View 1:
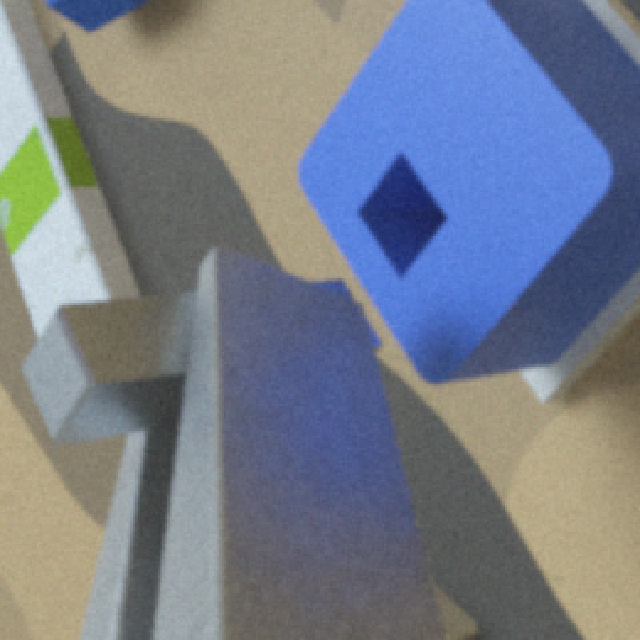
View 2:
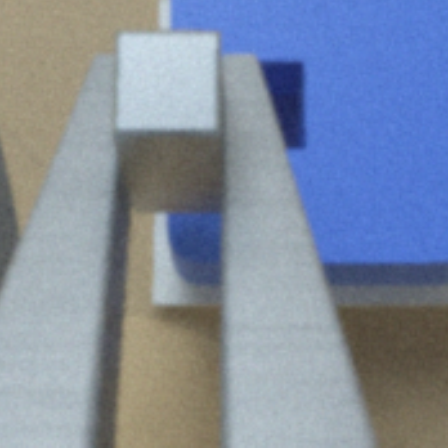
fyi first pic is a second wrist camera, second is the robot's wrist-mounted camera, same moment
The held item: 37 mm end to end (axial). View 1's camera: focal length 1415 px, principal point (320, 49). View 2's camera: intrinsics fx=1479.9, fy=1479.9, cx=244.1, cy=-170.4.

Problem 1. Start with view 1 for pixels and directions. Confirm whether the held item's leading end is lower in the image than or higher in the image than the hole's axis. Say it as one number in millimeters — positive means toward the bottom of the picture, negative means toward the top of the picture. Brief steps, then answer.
Tip at (345, 337), hole at (401, 215)
Gap along the axis ≈ 9.0 mm
Pushed straight in, it lands at (403, 330)
Its miss has a component of 114.7 px toward the bottom of the picture
Scale that way ≈ 8.94 px/mm
Offset = 114.7 / 8.94 = 12.8 mm
Answer: 12.8

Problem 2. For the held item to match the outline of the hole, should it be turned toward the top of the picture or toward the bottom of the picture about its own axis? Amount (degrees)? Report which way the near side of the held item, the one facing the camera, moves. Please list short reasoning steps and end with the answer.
Across its tip, its midline runs from (327, 308) to (363, 367)
Matched to the hole, that would run from (327, 308) to (363, 367)
So it's rolled about 0°
Answer: 0 degrees

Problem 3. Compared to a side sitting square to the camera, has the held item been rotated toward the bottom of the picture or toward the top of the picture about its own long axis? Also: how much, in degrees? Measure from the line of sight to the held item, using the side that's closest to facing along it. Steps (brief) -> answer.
Across its tip, its midline runs from (327, 308) to (363, 367)
Square to the camera, that would run from (340, 300) to (350, 375)
So it's rolled about 34° toward the top of the picture
Answer: Up, 34 degrees
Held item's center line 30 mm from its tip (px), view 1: (113, 367)
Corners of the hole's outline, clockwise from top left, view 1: (401, 150), (448, 218), (400, 279), (356, 212)
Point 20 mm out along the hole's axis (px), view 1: (265, 222)
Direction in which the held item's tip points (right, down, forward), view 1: [0.74, 0.04, 0.67]
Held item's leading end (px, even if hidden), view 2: (179, 170)
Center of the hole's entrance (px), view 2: (260, 104)
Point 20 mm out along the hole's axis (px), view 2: (264, 55)
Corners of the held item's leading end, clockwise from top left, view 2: (142, 133), (217, 133), (217, 209), (140, 209)
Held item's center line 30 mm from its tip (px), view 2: (169, 100)
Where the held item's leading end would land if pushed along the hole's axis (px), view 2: (181, 187)
